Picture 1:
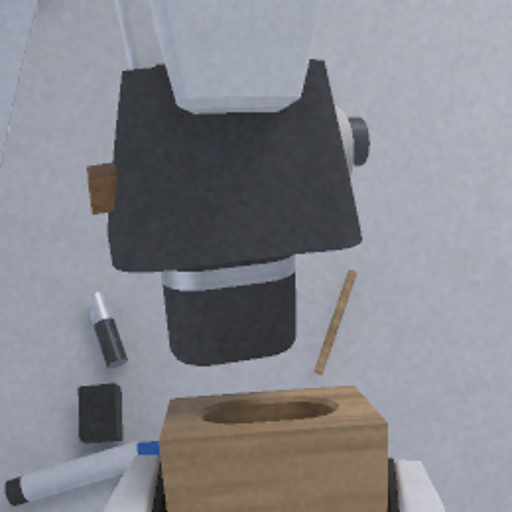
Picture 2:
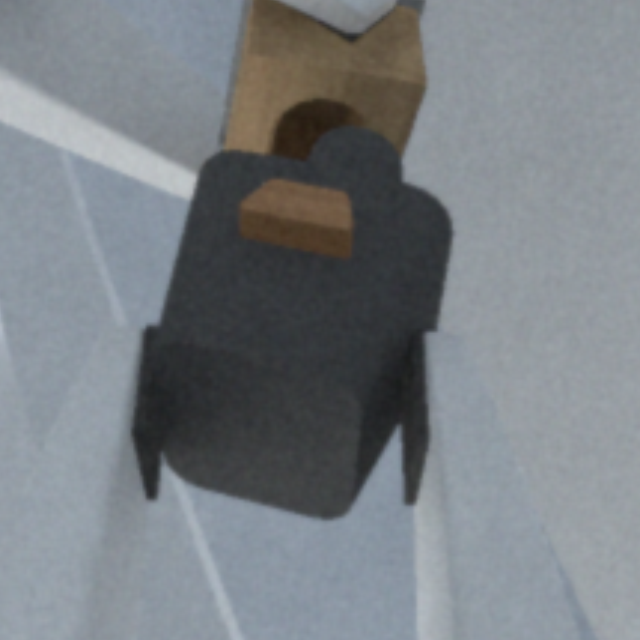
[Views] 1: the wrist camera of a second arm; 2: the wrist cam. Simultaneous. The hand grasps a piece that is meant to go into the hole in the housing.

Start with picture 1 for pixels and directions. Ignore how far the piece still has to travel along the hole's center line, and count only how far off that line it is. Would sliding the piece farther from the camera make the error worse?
Yes
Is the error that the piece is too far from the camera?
Yes
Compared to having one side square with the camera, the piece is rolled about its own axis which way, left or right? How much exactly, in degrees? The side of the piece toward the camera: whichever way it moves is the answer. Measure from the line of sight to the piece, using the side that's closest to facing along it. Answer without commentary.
10.8° right
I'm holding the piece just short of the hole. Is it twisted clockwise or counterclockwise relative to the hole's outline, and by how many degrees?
Counterclockwise, 10.1 degrees.
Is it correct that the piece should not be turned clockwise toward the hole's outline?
No
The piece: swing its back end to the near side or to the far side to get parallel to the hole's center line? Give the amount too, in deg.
15.8° to the far side
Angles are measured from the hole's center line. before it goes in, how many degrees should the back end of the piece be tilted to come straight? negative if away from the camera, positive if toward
-15.8°
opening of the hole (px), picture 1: (268,409)
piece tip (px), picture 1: (233,345)
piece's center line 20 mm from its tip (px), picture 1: (227,251)
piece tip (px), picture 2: (357,185)
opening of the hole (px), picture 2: (315,159)
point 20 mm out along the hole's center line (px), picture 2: (314,235)
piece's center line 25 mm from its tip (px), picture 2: (317,282)
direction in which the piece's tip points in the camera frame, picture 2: [0.29, -0.75, 0.60]
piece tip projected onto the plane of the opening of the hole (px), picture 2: (355,140)
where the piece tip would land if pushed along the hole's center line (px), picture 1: (237,403)
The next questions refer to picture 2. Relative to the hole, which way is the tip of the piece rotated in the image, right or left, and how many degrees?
Right, 15.4 degrees
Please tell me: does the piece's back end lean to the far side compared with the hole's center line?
no
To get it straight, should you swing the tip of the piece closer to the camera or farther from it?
closer
